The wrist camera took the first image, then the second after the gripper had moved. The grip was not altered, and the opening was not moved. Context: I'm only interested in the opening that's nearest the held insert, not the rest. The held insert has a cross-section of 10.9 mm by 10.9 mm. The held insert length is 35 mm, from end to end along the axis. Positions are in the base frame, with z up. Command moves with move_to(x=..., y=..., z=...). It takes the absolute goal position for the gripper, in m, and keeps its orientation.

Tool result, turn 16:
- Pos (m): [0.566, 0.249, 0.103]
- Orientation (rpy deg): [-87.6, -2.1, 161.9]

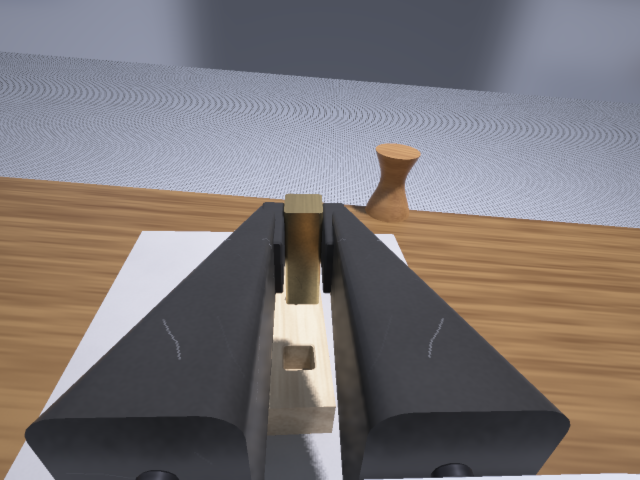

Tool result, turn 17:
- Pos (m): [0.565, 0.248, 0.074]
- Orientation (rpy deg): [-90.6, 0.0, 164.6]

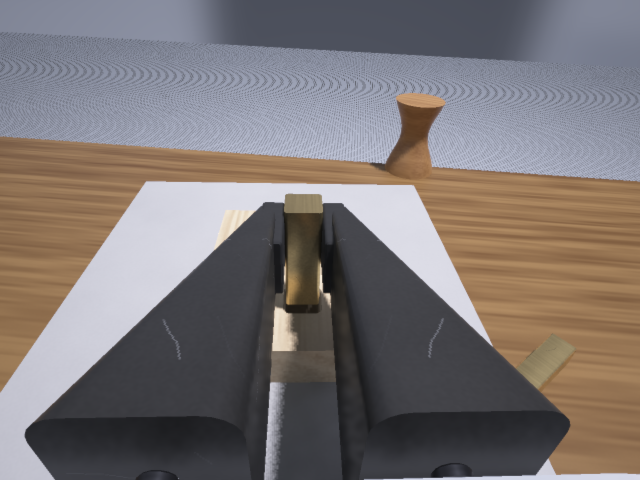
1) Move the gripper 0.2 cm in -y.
move_to(x=0.565, y=0.246, z=0.074)

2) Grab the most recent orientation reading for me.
[-90.6, 0.0, 164.6]

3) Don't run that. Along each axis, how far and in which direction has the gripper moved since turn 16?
[-0.001, -0.001, -0.029]
